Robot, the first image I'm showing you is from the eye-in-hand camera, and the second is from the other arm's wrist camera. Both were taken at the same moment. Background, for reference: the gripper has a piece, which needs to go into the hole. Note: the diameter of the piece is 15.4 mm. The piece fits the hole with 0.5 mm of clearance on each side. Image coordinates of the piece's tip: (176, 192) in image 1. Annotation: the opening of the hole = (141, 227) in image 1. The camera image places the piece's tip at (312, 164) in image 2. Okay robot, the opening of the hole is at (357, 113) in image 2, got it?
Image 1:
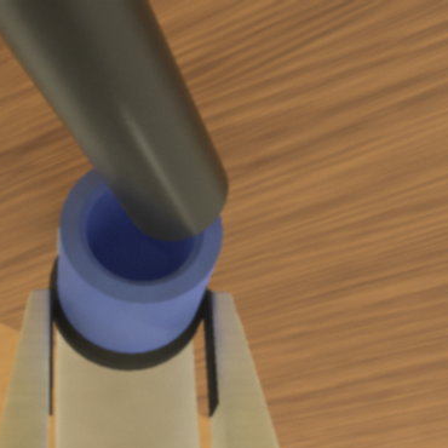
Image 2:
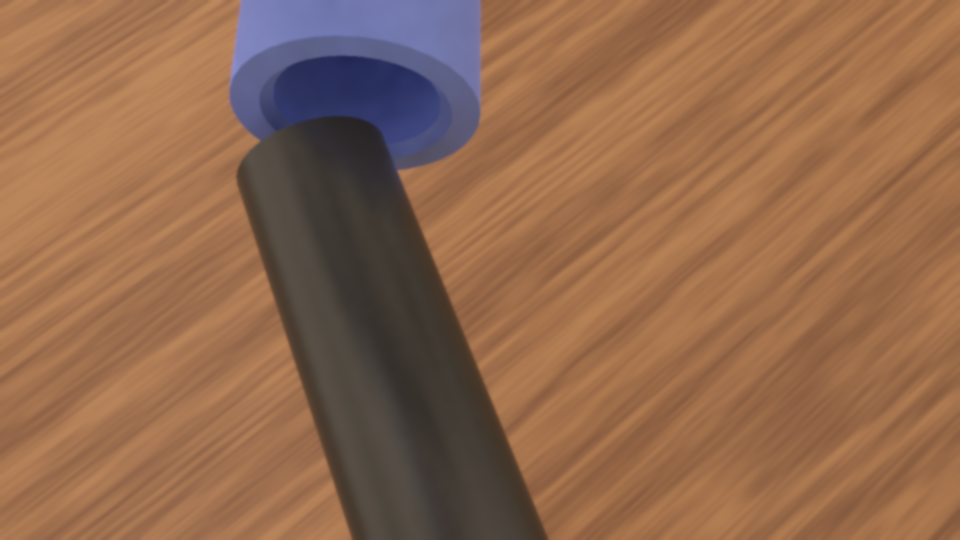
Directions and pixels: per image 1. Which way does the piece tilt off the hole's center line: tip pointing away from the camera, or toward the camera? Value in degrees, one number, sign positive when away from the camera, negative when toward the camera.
6
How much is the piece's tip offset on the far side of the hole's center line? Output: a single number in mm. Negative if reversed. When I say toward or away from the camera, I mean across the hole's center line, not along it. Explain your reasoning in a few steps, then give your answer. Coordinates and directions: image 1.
Image 1: tip at (176, 192), hole at (141, 227)
Image 2: tip at (312, 164), hole at (357, 113)
Let g be the gap along the axis, d the offset away from image 1's camera, and s the offset to the right in image 1
s ≈ 3.8 mm
In image 1 it looks 6.0 mm out along the axis: 0.45 g + 0.89 d - 0.03 s = 6.0
In image 2 it looks 5.4 mm out along the axis: 0.85 g + 0.53 d - 0.03 s = 5.4
Solving: g = 3.2 mm, d = 5.2 mm
=> 5.2
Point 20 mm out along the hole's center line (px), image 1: (156, 158)
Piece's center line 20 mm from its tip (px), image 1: (136, 123)
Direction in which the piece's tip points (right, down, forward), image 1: [0.32, 0.31, 0.89]
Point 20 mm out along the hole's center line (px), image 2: (344, 307)
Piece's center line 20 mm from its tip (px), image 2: (377, 340)
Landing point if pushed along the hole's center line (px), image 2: (315, 135)
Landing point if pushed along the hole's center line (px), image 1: (173, 203)
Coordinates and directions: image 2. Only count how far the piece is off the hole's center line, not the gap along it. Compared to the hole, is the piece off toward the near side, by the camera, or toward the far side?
Toward the far side, 5.0 mm.
